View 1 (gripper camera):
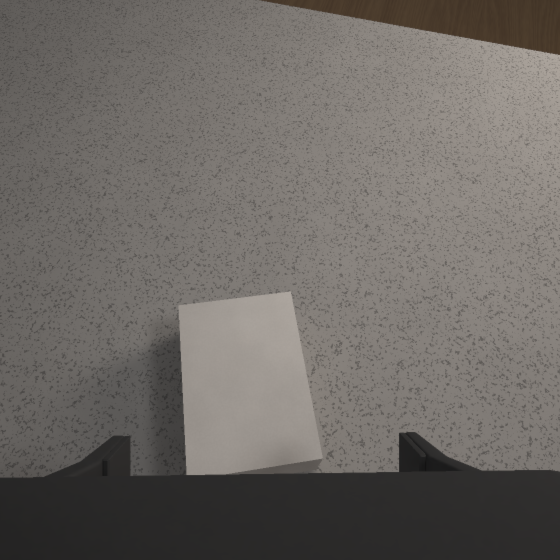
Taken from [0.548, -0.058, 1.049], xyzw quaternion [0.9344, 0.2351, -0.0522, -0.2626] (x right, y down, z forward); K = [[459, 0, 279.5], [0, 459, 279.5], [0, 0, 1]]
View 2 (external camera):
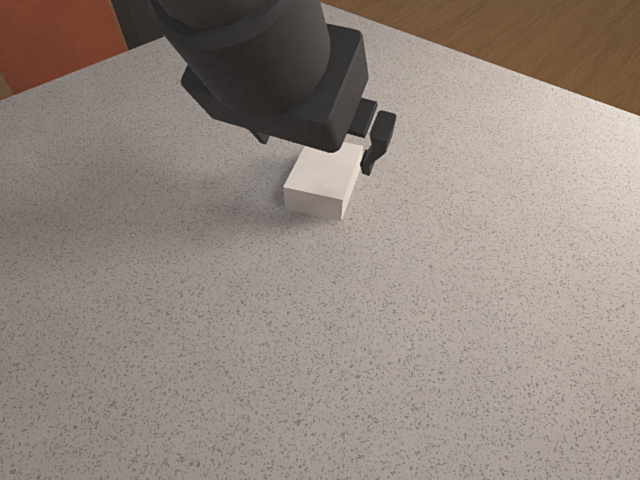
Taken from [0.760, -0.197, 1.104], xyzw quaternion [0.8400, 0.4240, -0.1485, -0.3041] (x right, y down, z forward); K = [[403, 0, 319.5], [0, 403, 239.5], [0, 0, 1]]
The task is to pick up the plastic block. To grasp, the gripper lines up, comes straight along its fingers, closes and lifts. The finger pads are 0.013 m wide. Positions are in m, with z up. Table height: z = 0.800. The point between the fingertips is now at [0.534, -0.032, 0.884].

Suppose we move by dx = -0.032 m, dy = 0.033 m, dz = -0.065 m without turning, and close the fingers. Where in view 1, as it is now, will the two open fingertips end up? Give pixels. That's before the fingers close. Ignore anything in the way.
[151, 388] and [330, 386]

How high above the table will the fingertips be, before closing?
0.019 m

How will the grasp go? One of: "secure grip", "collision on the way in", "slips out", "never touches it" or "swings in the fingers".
secure grip

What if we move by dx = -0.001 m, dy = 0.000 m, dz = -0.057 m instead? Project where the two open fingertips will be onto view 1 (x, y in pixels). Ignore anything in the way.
[160, 478] and [364, 475]

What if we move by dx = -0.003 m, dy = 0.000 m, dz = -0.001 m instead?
[125, 451] and [390, 448]

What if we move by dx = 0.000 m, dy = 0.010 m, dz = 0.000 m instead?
[149, 427] and [408, 424]
